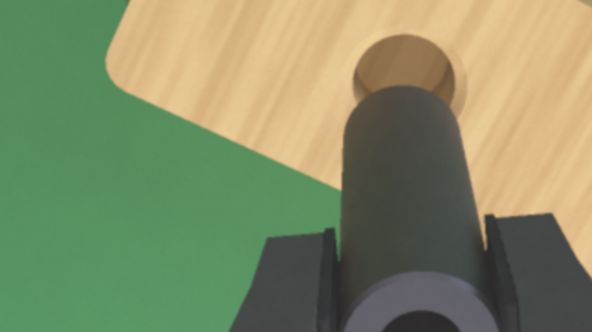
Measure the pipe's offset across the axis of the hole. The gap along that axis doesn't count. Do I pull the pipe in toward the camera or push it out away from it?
Push it out away from the camera, 1 mm.

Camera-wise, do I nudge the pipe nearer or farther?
farther

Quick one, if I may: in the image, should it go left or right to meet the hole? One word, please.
right

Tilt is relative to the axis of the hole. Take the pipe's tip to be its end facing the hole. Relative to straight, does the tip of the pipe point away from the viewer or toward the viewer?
toward
